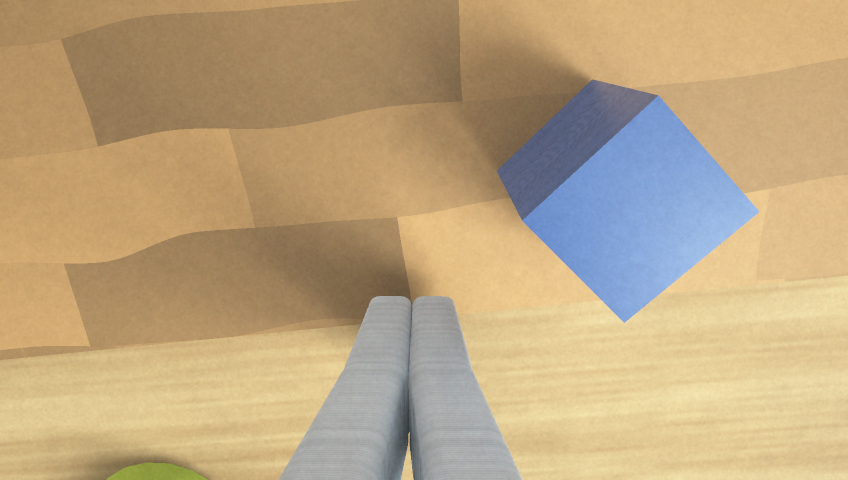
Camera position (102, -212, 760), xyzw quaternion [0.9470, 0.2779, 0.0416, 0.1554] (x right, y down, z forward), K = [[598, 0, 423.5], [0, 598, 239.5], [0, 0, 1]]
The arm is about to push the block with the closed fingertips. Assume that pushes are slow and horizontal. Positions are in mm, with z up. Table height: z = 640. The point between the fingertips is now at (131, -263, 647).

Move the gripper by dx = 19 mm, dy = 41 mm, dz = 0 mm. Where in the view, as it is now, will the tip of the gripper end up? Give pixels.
(606, 227)

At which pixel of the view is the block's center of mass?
(606, 188)

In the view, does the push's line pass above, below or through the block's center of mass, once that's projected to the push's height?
Below it

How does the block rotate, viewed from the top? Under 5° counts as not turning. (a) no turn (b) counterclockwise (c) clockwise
b

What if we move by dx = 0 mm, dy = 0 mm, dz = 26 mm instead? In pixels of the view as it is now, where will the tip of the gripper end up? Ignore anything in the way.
(408, 410)

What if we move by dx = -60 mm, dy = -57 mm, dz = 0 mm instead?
(43, 399)
